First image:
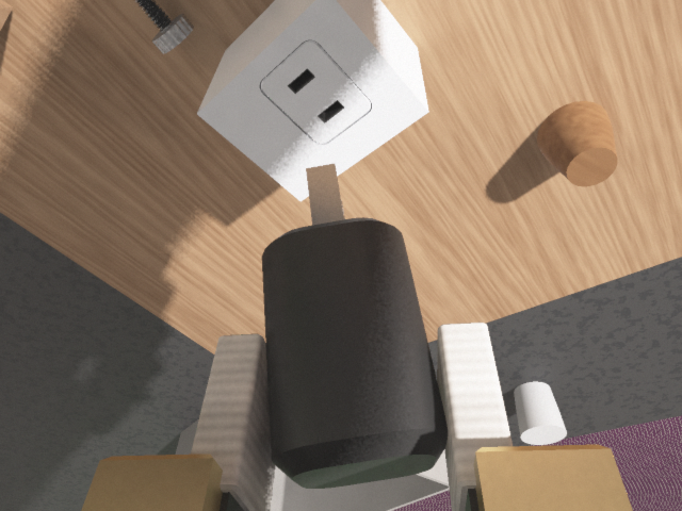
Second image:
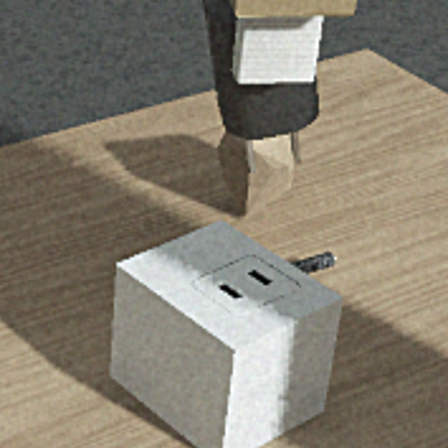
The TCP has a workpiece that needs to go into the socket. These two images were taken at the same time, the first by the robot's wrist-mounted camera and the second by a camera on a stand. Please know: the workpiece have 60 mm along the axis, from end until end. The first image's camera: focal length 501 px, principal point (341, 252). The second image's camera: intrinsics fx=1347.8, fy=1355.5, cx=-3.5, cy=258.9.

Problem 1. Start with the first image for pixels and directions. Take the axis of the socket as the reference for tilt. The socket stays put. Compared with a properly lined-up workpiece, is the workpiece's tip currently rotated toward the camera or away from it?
The tip is rotated 11° toward the camera.
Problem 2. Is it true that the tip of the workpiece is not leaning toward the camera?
No
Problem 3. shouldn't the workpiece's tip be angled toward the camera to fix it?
no
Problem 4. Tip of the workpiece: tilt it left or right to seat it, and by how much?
Right by 10°
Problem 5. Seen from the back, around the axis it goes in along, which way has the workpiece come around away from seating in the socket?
Clockwise
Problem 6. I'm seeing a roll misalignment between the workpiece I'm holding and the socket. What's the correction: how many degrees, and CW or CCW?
34° CCW
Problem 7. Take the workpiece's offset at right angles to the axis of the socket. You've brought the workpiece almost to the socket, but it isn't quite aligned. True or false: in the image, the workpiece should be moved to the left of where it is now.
True
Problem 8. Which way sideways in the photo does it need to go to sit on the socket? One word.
left
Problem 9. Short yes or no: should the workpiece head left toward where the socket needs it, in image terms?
Yes
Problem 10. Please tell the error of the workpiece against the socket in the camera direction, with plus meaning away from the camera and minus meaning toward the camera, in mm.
-4 mm
